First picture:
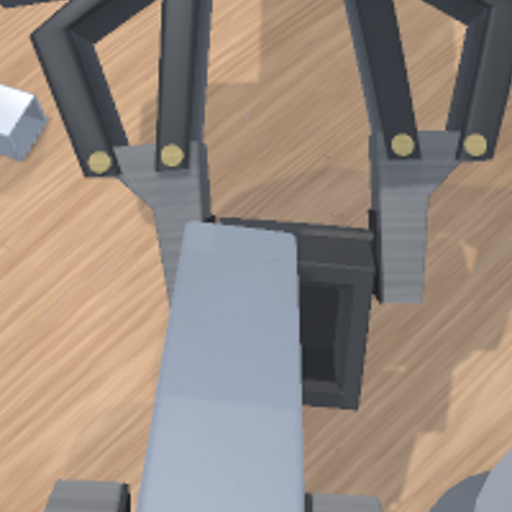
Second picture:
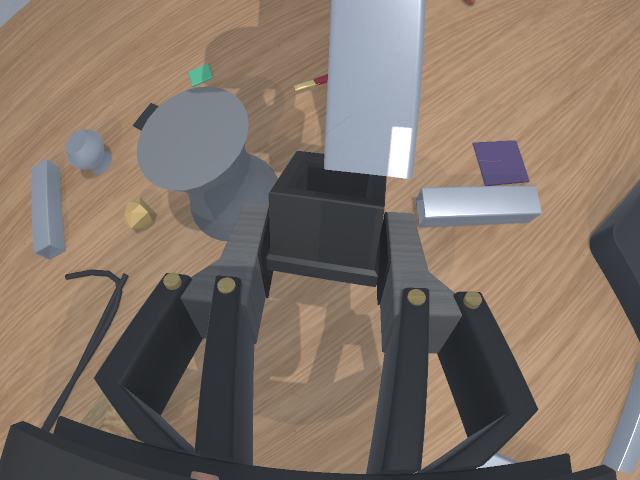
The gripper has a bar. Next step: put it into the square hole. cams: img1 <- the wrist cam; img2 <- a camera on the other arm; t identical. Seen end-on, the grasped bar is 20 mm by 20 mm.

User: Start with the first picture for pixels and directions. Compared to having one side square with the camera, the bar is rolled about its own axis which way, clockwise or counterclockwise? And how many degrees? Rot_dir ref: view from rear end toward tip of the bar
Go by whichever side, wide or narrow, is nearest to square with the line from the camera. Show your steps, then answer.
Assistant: Across its tip, its midline runs from (180, 268) to (289, 281)
Square to the camera, that would run from (180, 270) to (289, 278)
So it's rolled about 3° clockwise
Answer: 3 degrees clockwise

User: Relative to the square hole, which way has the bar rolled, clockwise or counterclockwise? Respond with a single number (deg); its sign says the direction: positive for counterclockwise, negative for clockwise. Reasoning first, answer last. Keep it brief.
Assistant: Across its tip, its midline runs from (180, 268) to (289, 281)
Matched to the square hole, that would run from (180, 272) to (289, 277)
So it's rolled about 5° clockwise
Answer: -5

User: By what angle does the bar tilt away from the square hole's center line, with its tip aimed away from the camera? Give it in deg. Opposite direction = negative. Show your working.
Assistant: Tip at (235, 274)
50 mm back along its center line: (222, 447)
If it were straight, that would be at (207, 383)
The difference has a component of 65.5 px farther from the camera
At about 6.44 px/mm, that's 65.5 / 6.44 = 10.2 mm
Its rear end leans asin(10.2 / 50) = 12° that way, so its tip points closer to the camera
Answer: -12

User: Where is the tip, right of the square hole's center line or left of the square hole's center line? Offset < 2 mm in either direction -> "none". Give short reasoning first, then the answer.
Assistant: Tip at (235, 274), square hole at (289, 335)
Gap along the axis ≈ 11.5 mm
Pushed straight in, it lands at (239, 257)
Its miss has a component of 61.0 px left
Scale that way ≈ 5.06 px/mm
Offset = 61.0 / 5.06 = 12.1 mm
Answer: Left

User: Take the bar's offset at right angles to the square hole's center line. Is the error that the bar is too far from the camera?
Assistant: No

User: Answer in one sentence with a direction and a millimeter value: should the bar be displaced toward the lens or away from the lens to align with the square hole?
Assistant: It should be displaced 14.8 mm away from the lens.

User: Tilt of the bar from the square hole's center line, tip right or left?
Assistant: Left

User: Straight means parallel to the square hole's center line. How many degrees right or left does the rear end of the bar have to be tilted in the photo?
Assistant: 4° left.
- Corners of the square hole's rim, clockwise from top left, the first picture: (241, 283), (345, 292), (335, 385), (236, 377)
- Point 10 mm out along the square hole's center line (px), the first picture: (288, 353)
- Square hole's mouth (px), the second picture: (334, 174)
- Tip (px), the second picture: (372, 165)
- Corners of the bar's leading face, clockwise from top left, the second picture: (322, 169), (340, 154), (413, 162), (412, 179)
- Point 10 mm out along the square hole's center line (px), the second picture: (336, 143)
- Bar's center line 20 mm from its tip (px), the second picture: (378, 83)
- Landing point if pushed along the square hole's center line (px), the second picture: (366, 205)

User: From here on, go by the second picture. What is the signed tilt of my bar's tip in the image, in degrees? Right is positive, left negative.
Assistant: 2°

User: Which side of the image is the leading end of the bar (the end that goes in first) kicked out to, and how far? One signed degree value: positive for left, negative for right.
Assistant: -2°
